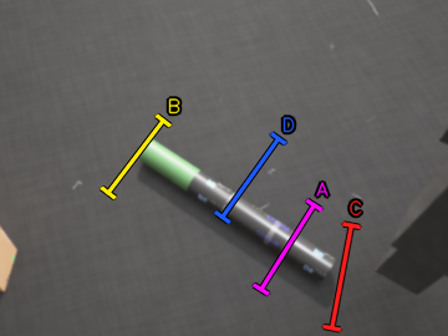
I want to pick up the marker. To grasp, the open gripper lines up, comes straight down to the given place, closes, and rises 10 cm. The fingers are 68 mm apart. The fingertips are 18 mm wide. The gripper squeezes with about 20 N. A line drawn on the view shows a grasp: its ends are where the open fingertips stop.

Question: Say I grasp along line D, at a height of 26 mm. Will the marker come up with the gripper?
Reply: No.
